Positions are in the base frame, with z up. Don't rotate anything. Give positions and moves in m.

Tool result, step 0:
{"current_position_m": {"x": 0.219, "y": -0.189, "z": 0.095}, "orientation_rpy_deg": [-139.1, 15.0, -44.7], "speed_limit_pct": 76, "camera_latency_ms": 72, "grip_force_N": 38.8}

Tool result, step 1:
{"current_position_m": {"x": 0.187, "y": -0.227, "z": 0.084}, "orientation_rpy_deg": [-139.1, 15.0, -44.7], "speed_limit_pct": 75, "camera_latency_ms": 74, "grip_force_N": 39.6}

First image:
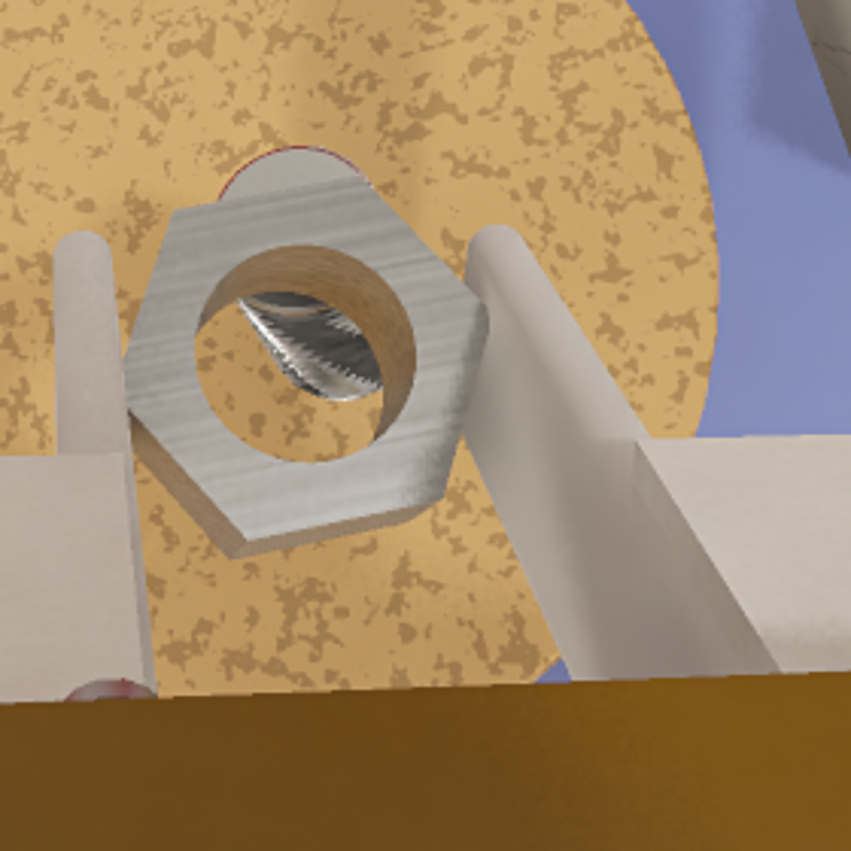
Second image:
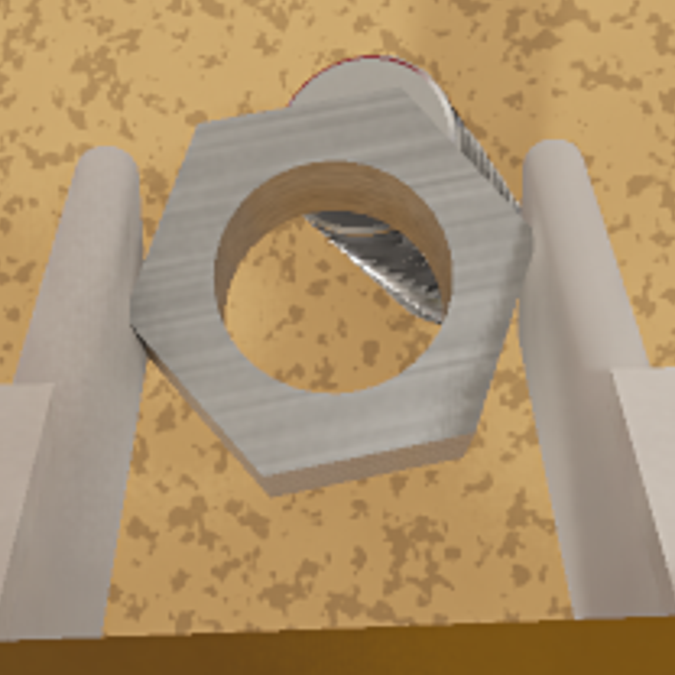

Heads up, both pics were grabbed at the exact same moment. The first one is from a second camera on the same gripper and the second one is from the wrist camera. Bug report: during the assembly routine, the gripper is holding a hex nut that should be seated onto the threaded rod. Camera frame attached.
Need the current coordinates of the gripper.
{"x": 0.187, "y": -0.227, "z": 0.084}
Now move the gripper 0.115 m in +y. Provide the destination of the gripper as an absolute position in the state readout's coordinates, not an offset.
{"x": 0.187, "y": -0.112, "z": 0.084}
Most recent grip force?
39.6 N
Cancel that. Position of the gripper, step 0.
{"x": 0.219, "y": -0.189, "z": 0.095}
